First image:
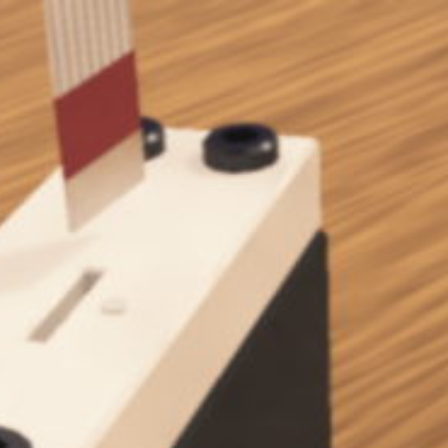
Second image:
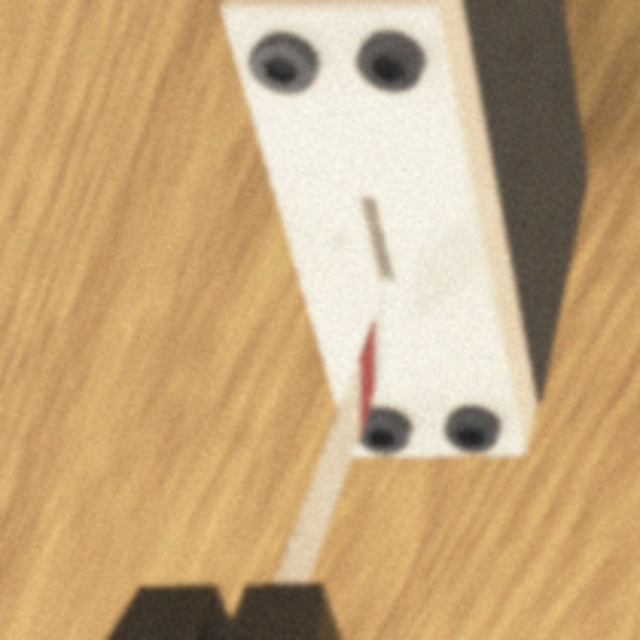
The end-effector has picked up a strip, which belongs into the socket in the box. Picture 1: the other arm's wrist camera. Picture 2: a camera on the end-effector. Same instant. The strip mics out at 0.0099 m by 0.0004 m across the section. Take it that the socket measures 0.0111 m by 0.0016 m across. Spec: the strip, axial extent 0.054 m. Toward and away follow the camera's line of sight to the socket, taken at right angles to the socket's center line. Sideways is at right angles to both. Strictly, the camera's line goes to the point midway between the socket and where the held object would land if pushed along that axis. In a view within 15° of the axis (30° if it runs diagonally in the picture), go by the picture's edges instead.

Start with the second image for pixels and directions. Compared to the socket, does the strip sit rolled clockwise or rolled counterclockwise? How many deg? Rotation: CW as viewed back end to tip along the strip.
10.6° clockwise
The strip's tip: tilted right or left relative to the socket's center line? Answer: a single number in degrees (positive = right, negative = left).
0.6
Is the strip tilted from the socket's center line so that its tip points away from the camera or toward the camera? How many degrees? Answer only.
0.5° away
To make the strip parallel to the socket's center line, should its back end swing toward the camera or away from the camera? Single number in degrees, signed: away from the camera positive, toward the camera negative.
0.5
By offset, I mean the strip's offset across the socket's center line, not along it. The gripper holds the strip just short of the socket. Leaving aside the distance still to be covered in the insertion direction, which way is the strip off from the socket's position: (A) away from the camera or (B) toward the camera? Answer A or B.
A
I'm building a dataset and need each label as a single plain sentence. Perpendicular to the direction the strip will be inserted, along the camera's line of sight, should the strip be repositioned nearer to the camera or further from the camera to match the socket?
It should be repositioned nearer to the camera.
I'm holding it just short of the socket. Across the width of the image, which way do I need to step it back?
To the left.
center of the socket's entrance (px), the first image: [64, 303]
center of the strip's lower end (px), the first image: [108, 205]
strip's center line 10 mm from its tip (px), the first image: [94, 72]
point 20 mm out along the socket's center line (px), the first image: [30, 21]
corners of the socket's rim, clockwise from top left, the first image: [84, 267], [104, 269], [43, 341], [22, 338]
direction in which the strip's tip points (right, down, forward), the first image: [0.08, 0.79, 0.61]
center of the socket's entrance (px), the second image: [377, 240]
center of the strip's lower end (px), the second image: [383, 328]
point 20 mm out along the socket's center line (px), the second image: [323, 383]
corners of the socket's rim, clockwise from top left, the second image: [358, 197], [374, 197], [395, 280], [379, 281]
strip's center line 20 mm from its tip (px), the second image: [329, 477]
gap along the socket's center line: 3.6 mm
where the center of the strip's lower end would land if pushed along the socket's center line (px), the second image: [392, 304]
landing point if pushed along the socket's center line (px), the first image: [112, 249]
